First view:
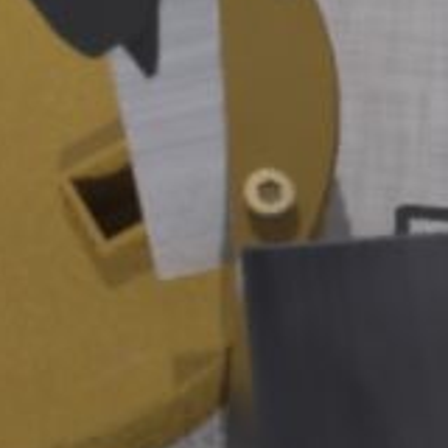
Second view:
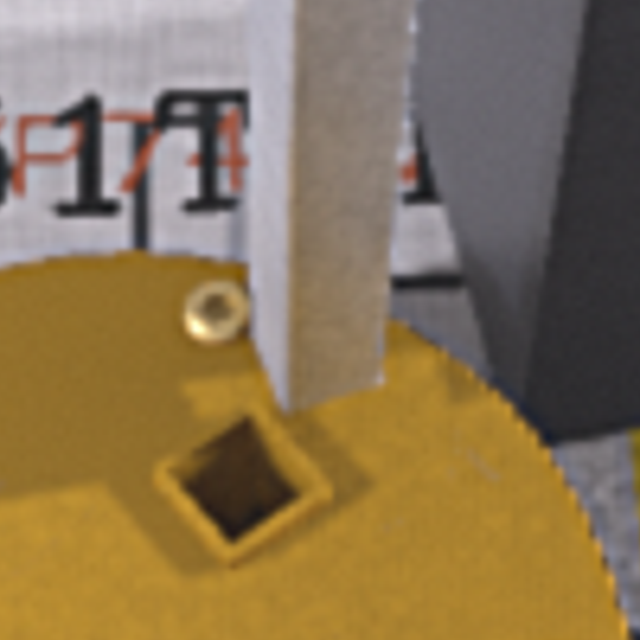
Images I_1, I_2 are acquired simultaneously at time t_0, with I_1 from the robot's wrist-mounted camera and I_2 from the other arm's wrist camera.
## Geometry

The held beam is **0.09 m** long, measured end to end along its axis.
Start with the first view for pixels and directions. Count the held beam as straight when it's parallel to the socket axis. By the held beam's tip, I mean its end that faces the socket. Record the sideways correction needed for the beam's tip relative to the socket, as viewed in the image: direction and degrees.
Left, 2°
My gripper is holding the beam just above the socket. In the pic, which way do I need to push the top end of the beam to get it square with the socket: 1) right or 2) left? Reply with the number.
1
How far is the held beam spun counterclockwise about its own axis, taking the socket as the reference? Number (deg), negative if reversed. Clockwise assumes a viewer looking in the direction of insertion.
-18
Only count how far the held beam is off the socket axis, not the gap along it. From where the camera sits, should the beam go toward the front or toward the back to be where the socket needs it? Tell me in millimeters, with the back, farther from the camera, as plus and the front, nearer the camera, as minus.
+9 mm
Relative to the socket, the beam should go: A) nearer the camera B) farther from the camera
B
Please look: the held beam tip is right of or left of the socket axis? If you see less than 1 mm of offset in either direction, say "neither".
right
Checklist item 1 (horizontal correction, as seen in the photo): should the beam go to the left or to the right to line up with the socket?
Left
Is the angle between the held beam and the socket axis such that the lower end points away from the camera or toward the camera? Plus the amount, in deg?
away, 1°
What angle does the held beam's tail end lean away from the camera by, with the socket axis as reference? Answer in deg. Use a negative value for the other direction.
-1
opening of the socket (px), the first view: x=121, y=191
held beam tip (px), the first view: x=187, y=235
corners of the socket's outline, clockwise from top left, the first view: x=68, y=178, x=135, y=141, x=174, y=204, x=106, y=242
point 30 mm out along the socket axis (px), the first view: x=109, y=97
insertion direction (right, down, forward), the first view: [0.04, 0.45, 0.89]
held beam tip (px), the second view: x=315, y=356
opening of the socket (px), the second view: x=241, y=478
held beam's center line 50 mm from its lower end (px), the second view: x=328, y=35
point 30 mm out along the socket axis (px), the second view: x=227, y=314
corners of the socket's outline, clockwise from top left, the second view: x=165, y=470, x=251, y=412, x=317, y=486, x=231, y=546
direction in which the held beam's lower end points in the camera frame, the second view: [-0.04, 0.40, 0.92]
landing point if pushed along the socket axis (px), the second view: x=316, y=388
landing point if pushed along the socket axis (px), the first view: x=188, y=251
